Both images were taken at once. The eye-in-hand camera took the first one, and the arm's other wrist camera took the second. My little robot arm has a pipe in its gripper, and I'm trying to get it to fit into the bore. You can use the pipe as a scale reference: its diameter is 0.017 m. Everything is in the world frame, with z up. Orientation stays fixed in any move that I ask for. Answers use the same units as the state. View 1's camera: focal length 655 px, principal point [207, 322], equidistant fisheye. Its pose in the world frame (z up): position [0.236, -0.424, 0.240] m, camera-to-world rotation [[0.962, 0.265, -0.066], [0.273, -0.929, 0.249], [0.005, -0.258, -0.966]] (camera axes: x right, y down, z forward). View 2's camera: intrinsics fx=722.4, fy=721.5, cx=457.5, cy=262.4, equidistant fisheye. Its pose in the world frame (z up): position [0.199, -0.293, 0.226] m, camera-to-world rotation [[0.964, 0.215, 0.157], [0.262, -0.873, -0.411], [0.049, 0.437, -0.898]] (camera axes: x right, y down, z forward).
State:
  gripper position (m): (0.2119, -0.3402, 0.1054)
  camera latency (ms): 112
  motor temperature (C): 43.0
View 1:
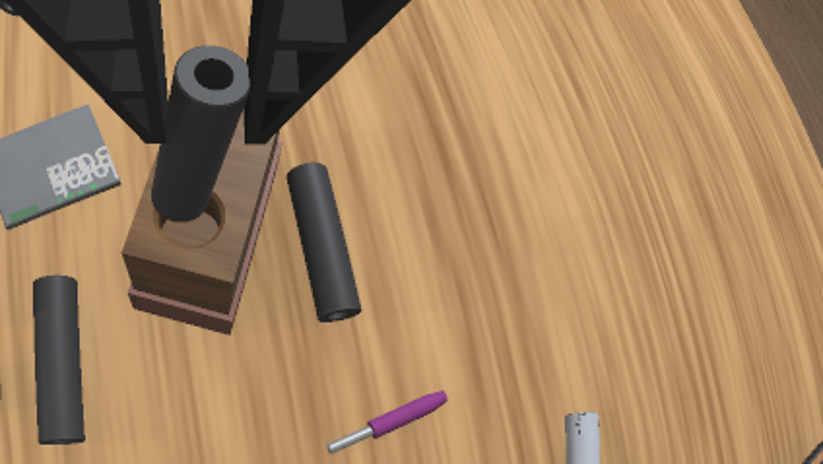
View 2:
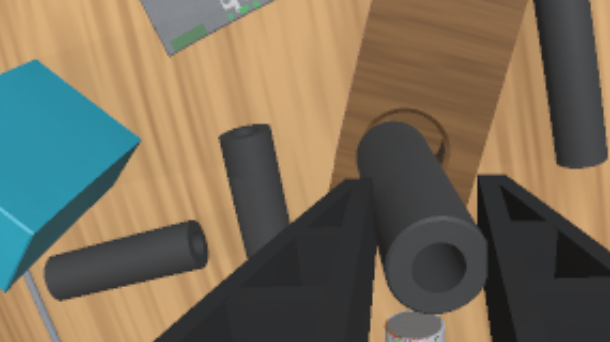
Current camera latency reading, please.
112 ms
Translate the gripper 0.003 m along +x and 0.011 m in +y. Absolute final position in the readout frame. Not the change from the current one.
(0.2149, -0.3292, 0.1054)
